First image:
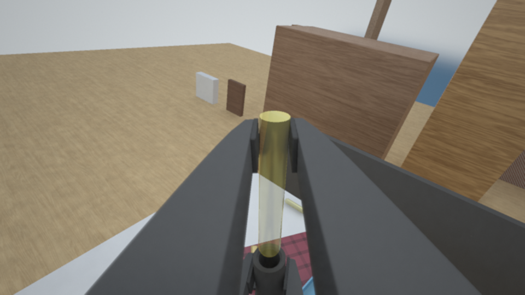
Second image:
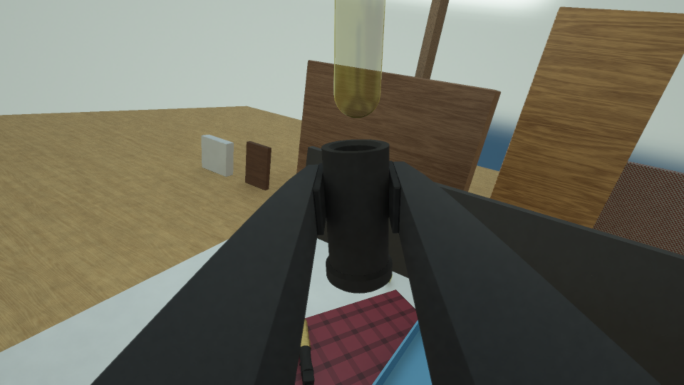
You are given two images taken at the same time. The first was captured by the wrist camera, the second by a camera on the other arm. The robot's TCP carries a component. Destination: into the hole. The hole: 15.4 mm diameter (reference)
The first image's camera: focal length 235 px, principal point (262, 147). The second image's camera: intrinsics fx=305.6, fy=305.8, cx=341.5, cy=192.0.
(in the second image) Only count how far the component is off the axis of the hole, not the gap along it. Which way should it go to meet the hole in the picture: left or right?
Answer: Left
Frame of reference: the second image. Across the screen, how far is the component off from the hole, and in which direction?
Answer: 1 mm to the right
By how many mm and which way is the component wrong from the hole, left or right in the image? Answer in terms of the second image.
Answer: 1 mm right
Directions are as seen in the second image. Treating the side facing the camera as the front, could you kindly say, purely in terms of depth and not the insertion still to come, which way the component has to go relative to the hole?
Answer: Toward the back
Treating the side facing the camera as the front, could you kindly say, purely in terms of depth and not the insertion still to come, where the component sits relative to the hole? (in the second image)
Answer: In front of it
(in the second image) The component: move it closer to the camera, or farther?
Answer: Farther
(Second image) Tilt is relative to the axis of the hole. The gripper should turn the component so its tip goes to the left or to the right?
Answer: So the tip goes to the right.
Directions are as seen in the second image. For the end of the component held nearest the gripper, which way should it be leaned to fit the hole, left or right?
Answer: left
